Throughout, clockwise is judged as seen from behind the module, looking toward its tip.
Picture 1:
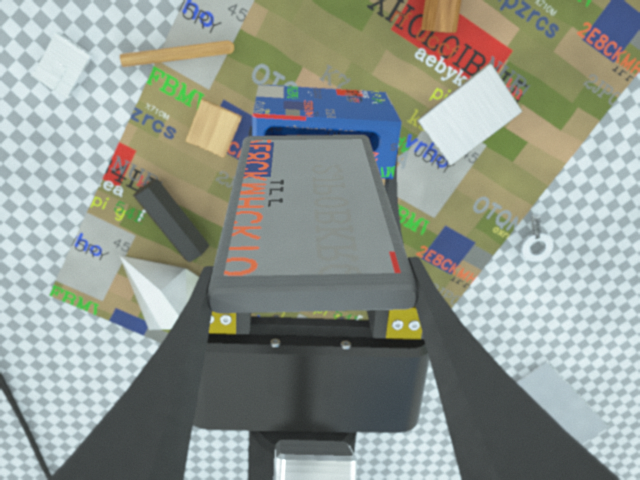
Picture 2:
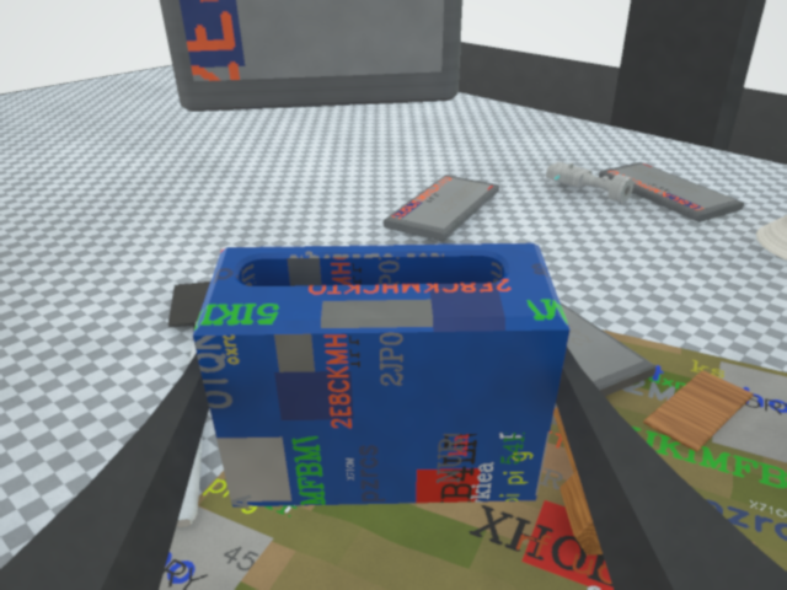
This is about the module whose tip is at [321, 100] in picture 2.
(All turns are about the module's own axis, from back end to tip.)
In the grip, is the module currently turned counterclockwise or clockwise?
clockwise
